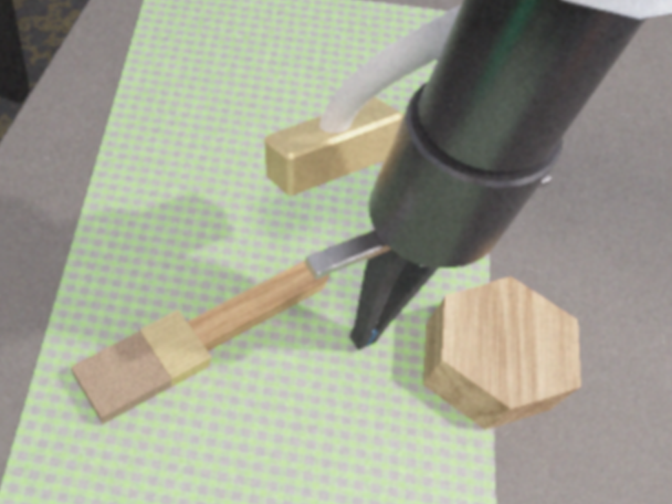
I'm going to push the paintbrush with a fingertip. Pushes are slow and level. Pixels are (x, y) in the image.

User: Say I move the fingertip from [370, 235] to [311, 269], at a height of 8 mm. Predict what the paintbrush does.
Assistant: It slides along with almost no turn.
